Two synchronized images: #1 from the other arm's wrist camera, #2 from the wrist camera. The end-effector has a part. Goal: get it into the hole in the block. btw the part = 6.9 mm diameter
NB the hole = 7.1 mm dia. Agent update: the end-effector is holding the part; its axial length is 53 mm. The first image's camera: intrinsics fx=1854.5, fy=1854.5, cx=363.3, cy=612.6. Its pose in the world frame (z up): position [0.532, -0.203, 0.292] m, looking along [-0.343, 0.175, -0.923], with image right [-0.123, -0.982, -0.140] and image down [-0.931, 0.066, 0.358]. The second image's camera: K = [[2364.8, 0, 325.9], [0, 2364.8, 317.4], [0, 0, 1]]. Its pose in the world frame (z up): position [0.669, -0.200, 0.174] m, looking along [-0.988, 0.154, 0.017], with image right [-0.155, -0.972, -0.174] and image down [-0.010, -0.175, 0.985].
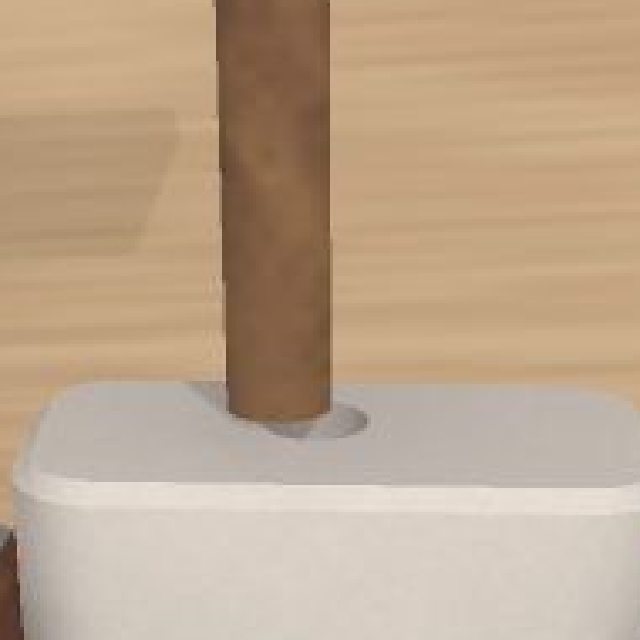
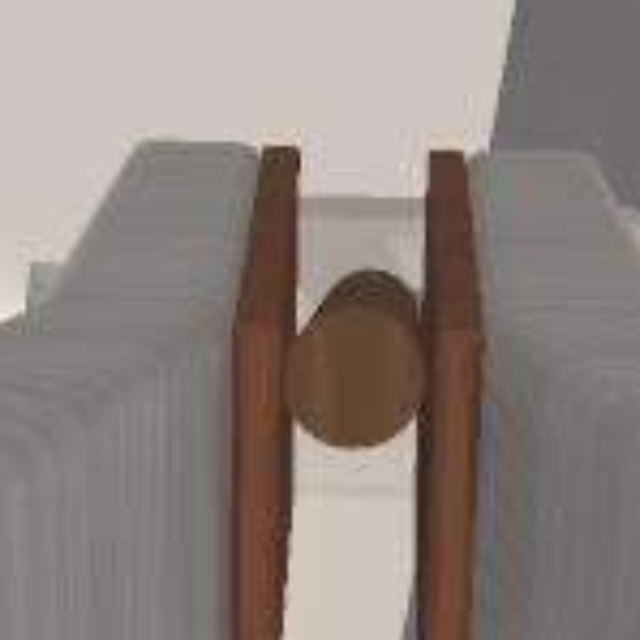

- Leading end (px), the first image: (279, 407)
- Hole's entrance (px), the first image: (314, 419)
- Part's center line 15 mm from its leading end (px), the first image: (275, 175)
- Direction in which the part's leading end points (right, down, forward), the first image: [0.00, 0.92, 0.40]
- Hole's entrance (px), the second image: (403, 336)
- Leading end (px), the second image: (370, 317)
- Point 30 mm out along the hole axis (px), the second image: (410, 399)
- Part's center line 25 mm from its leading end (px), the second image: (364, 340)
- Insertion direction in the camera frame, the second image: [0.02, -0.11, 0.99]
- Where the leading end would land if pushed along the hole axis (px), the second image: (370, 317)
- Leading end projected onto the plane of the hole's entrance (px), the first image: (279, 412)
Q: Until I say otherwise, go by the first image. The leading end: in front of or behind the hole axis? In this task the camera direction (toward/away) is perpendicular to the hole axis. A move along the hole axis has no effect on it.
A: Behind
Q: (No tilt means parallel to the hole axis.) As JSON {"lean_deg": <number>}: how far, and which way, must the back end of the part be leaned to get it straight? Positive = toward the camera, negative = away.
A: {"lean_deg": 3}
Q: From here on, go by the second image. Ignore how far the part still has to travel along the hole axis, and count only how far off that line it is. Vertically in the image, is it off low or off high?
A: High
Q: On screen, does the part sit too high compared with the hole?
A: Yes
